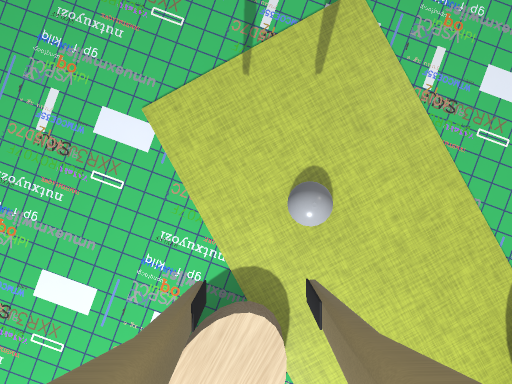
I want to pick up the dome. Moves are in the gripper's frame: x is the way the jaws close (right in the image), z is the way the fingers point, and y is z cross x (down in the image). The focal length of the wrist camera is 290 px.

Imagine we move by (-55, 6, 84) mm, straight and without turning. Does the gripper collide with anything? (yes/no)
no
